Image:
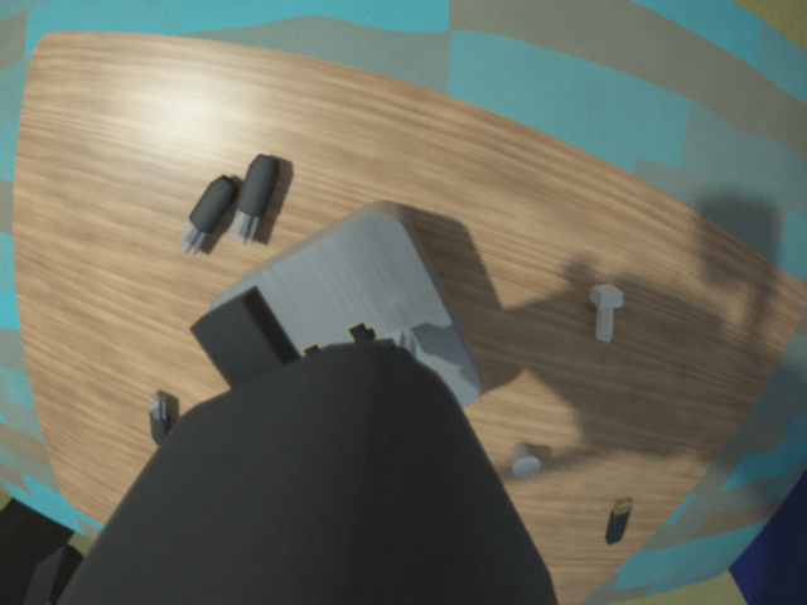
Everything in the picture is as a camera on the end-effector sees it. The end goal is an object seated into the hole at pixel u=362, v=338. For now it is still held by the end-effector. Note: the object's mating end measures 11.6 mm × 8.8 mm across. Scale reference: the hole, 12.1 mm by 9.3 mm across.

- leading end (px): [399, 344]
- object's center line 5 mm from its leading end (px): [399, 350]
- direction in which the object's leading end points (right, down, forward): [0.02, -0.36, 0.93]
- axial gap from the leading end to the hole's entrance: 12.1 mm
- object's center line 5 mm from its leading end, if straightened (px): [399, 350]
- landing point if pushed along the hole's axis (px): [400, 329]
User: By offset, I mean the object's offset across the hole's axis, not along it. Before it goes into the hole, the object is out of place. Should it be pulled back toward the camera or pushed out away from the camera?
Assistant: Pushed out
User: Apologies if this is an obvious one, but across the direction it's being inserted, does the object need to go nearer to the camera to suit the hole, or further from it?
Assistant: further
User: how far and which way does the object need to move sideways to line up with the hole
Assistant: 14.4 mm left
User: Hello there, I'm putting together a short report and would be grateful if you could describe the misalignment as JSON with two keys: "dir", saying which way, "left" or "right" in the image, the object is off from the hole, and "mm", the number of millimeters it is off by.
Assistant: {"dir": "right", "mm": 14.4}
